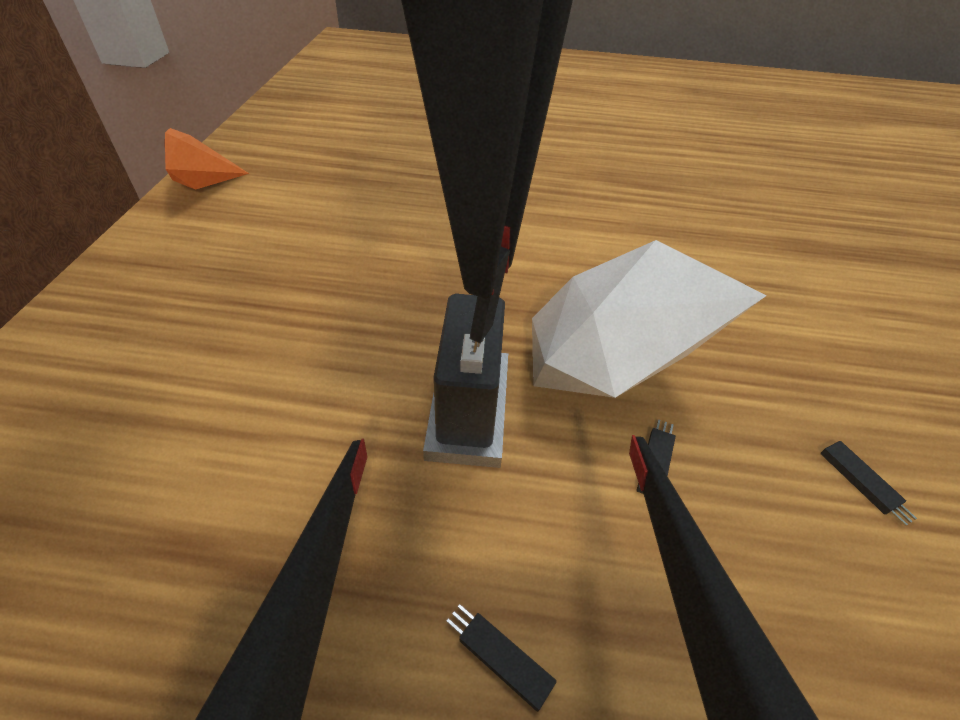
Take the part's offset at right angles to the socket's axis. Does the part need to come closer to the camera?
No.

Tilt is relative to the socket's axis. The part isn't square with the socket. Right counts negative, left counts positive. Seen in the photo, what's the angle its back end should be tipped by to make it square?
6°

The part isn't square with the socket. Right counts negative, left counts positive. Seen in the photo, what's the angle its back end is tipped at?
-6°

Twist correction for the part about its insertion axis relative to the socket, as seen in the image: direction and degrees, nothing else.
counterclockwise 20°

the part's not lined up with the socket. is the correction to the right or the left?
to the left

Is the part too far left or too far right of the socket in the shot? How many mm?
Right, 1.5 mm

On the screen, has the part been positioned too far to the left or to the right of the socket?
It has been positioned too far to the right.
